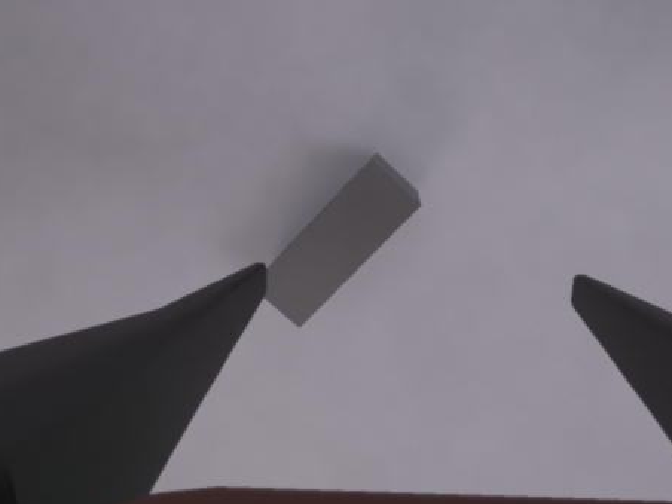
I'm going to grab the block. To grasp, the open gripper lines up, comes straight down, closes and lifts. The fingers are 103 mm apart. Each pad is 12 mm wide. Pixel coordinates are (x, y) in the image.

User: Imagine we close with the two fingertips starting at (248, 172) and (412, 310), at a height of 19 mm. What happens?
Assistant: It's held firmly, and lifts cleanly.
